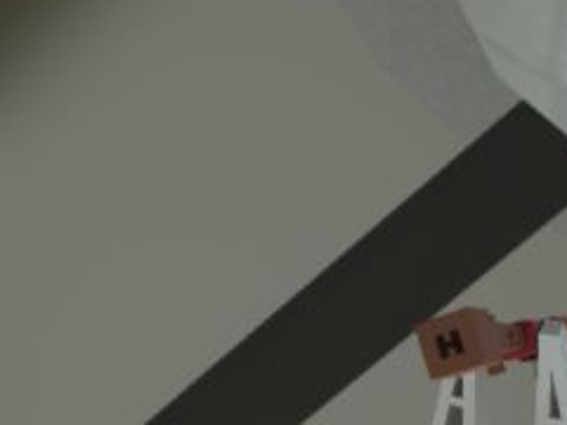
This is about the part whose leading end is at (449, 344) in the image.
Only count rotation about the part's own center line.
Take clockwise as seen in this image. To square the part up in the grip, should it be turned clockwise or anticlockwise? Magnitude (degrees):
29° clockwise
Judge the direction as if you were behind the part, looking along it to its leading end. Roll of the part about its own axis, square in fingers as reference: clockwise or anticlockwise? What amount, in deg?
29° clockwise
